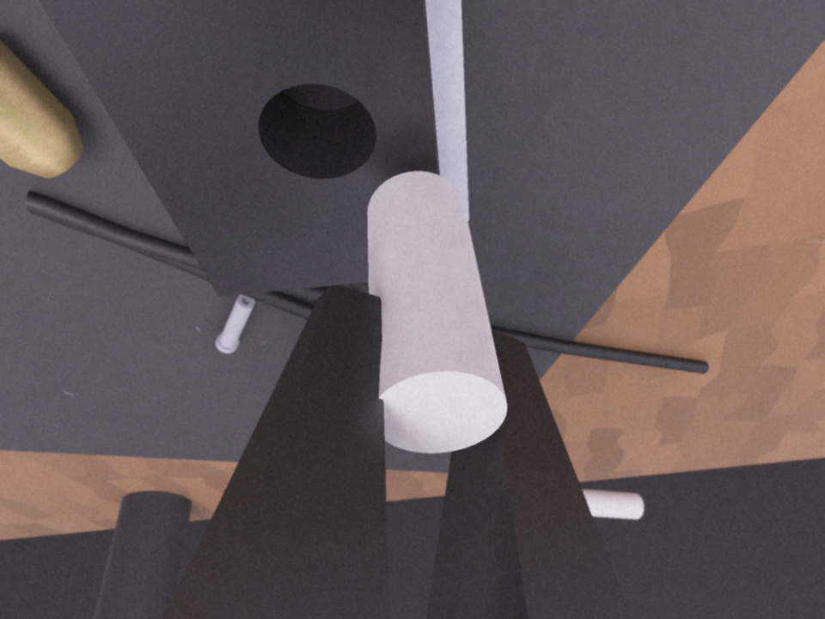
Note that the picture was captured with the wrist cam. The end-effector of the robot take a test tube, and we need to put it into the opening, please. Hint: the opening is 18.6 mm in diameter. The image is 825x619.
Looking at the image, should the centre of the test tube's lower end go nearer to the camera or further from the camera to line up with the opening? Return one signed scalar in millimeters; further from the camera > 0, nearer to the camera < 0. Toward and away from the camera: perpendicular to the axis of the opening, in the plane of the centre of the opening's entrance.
-10.1

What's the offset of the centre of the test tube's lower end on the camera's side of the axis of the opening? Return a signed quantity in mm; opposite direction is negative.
-10.1

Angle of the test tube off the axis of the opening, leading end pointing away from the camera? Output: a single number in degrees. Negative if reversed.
10

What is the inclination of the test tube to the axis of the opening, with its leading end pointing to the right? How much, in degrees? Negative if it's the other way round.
-1
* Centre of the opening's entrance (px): (318, 135)
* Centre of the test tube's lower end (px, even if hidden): (415, 210)
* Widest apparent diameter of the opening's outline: 119 px
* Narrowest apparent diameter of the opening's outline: 94 px
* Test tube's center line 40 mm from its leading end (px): (437, 401)
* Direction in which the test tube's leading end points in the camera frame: [-0.06, -0.70, 0.72]
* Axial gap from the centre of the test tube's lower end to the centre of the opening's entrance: 6.2 mm
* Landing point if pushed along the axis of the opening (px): (414, 184)
